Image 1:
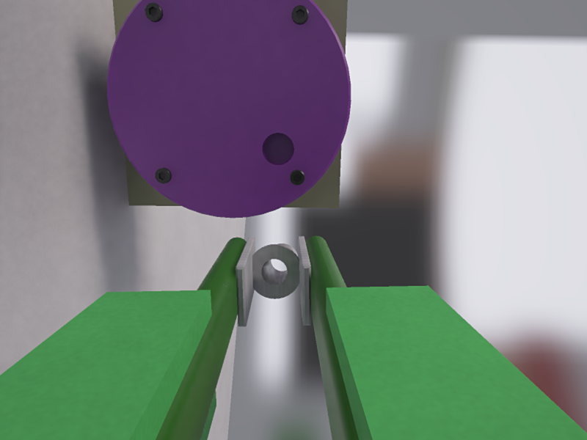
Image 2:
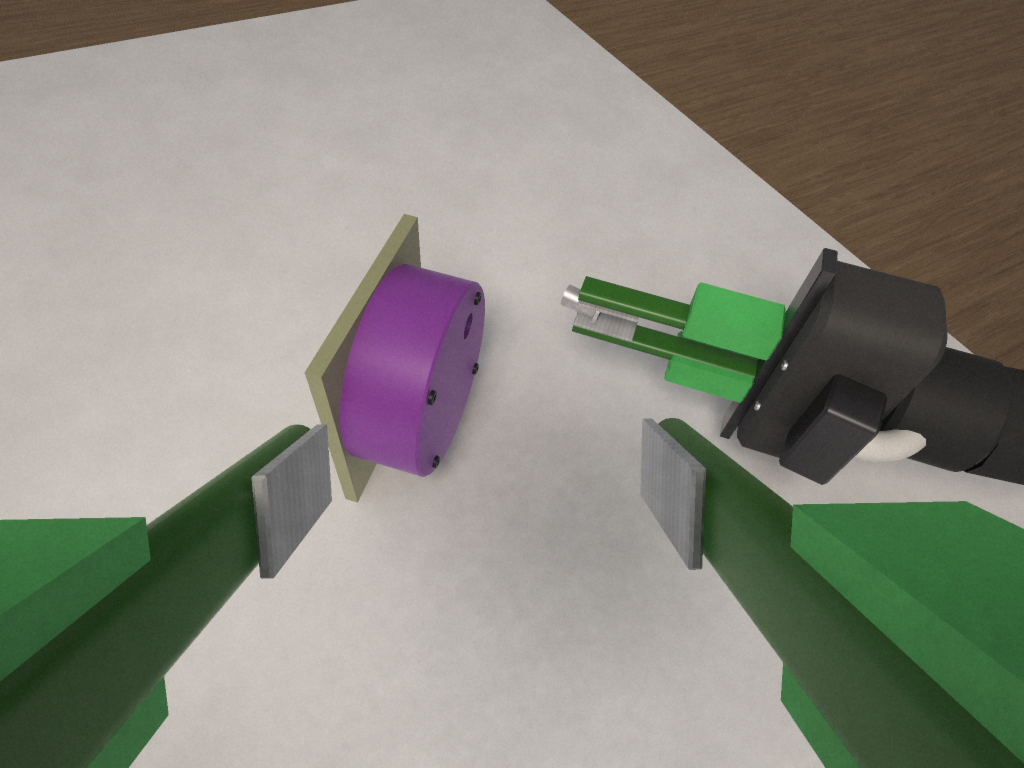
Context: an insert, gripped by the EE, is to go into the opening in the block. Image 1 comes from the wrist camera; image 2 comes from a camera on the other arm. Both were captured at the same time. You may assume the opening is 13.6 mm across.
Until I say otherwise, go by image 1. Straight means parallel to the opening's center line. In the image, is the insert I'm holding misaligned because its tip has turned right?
Yes
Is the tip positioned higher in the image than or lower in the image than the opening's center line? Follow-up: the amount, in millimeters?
35.7 mm lower
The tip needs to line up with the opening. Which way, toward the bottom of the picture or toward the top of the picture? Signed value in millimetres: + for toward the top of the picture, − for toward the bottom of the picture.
35.7
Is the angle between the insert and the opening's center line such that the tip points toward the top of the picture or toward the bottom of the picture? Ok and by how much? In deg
9° down
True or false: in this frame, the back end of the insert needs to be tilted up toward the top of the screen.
False
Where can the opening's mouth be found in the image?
x=278, y=149
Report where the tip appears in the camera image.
x=281, y=260
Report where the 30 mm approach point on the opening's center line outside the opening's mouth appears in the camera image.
x=275, y=152
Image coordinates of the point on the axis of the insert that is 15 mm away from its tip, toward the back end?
x=276, y=268
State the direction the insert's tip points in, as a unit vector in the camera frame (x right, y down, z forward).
[0.08, -0.05, 1.00]
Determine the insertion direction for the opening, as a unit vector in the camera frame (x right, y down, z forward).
[-0.01, -0.21, 0.98]
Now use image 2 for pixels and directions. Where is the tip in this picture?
x=565, y=294
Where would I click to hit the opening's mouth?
x=468, y=326
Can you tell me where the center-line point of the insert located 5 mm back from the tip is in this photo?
x=573, y=298
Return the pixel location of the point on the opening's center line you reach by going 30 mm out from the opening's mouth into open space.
x=525, y=341
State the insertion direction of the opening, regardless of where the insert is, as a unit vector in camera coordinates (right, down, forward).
[-0.96, -0.27, 0.12]
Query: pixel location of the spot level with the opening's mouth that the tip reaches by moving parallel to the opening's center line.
x=489, y=275
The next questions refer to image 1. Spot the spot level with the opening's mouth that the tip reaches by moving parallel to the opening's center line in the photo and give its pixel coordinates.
x=283, y=230
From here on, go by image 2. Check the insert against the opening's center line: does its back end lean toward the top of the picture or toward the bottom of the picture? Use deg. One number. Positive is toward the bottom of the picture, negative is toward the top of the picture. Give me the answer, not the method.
10
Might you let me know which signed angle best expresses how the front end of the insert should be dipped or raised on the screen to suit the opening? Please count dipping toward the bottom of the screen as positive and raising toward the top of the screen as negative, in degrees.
+10°
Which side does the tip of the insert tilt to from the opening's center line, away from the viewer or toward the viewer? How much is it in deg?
3° away
